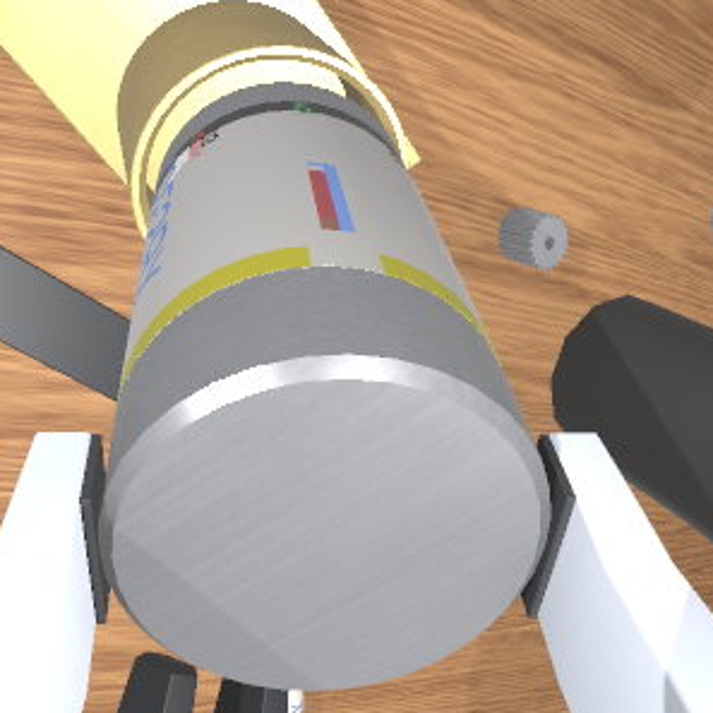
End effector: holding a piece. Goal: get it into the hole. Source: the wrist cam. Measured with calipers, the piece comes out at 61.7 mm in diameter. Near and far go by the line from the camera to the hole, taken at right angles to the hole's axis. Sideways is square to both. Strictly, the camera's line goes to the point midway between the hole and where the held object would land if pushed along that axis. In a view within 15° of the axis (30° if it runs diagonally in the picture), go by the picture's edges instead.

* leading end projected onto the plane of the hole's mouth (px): (277,192)
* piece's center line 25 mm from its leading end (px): (288,243)
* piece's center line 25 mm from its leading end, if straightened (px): (305,242)
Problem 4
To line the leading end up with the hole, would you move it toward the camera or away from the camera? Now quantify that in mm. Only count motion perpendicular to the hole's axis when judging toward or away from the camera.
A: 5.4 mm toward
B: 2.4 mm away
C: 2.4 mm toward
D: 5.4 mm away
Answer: C
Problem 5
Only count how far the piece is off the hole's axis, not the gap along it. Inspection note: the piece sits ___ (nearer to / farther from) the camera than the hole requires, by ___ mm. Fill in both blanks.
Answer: Farther from, 2.4 mm
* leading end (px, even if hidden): (281,200)
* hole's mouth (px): (273,183)
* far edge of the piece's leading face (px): (331,291)
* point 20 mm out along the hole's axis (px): (291,214)
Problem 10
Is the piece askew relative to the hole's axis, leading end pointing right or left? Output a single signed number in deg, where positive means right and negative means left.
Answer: +8
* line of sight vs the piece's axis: 23°
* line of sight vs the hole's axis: 24°
